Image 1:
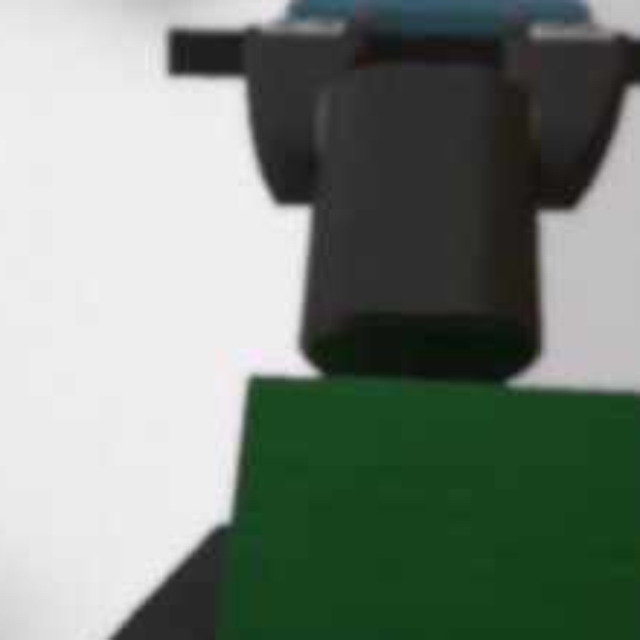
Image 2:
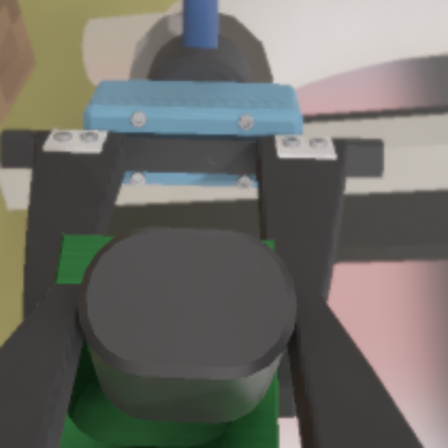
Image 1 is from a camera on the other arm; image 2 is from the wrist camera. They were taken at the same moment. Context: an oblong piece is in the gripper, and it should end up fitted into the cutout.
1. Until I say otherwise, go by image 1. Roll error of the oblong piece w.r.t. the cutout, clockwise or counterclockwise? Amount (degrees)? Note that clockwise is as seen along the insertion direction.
0 deg
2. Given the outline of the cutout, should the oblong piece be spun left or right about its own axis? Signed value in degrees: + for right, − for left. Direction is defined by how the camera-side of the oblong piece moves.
0
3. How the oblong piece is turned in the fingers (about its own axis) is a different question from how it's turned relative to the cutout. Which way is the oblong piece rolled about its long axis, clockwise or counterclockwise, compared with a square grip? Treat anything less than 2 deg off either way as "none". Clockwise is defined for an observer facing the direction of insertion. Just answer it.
none
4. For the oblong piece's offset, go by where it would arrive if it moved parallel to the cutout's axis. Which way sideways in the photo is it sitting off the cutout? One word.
left
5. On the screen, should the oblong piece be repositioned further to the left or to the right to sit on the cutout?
It should be repositioned further to the right.
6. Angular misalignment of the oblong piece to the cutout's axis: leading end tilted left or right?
right
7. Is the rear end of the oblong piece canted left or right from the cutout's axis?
left
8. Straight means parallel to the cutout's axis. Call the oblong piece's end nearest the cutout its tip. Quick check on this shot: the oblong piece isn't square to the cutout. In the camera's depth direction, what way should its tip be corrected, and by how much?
Away from the camera, 13°
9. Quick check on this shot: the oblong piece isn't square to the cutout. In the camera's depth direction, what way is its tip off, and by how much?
Toward the camera, 13°
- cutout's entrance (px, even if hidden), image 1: (462, 427)
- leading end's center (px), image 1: (420, 359)
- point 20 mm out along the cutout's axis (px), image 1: (471, 258)
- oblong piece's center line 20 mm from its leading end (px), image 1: (425, 212)
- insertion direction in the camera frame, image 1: [-0.04, 0.90, -0.43]
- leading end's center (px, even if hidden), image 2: (184, 358)
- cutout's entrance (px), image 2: (153, 378)
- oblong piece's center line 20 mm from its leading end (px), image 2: (186, 328)
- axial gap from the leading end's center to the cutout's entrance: 7.5 mm
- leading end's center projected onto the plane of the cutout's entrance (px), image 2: (185, 378)
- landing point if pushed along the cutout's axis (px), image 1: (416, 424)
